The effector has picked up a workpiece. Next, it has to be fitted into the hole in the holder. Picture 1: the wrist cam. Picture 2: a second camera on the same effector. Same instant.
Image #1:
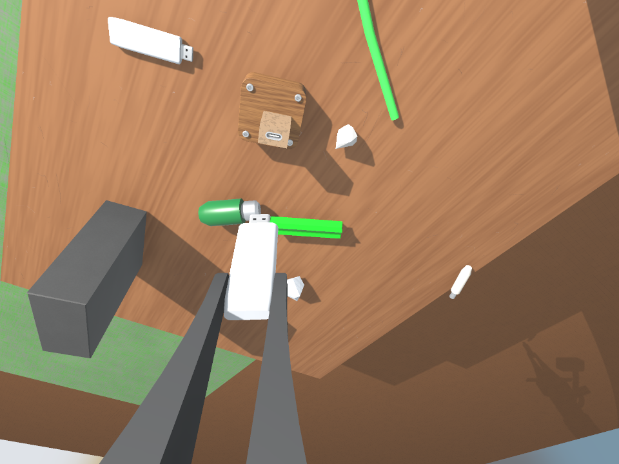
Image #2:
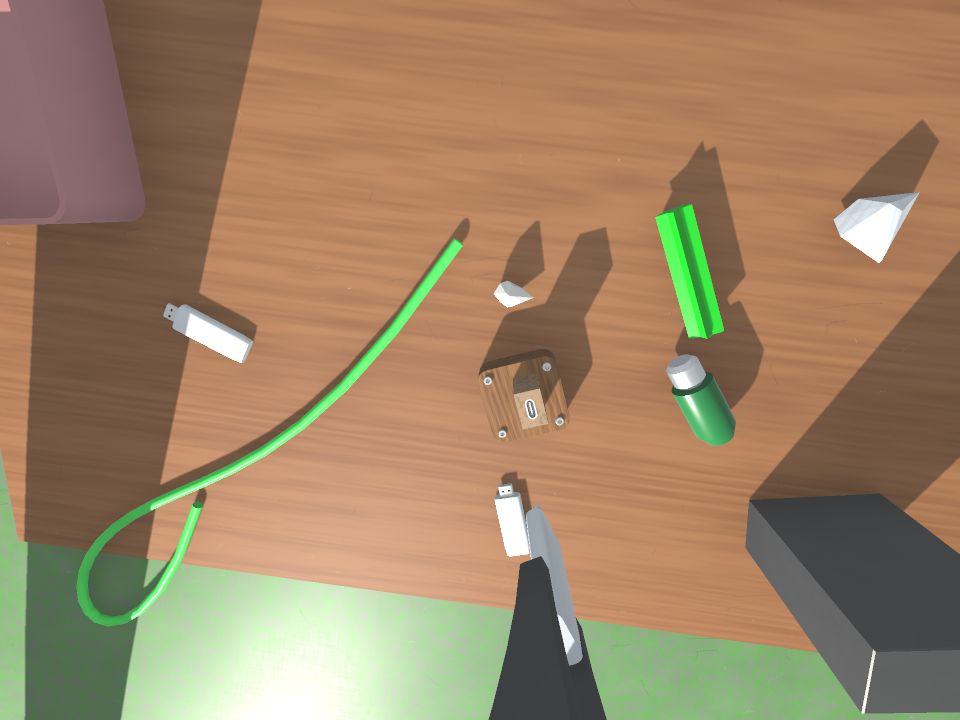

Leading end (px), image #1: (260, 216)
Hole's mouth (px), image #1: (273, 136)
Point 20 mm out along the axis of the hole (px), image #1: (271, 150)
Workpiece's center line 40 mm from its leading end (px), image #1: (249, 297)
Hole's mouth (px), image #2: (531, 409)
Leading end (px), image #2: (540, 515)
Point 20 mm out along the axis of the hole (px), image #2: (533, 427)
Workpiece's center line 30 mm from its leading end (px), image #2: (552, 584)
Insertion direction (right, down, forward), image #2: [0.05, -0.30, 0.95]
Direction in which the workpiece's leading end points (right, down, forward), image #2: [0.02, -0.26, 0.97]
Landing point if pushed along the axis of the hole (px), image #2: (528, 409)
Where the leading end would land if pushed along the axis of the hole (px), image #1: (274, 134)
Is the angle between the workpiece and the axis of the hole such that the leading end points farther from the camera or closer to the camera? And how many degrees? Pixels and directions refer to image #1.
Closer, 2°
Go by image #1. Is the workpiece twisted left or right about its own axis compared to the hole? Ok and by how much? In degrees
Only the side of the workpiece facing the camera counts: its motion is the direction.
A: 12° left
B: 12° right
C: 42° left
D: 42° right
A
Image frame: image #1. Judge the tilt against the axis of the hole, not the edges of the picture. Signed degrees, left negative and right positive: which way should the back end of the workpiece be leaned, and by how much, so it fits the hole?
-2°
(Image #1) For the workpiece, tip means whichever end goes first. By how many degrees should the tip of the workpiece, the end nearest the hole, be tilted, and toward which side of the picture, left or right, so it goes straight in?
2° to the right
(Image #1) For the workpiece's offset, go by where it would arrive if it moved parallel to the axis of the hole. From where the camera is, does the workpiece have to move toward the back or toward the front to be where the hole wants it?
back
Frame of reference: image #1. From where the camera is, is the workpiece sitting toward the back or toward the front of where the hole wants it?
front
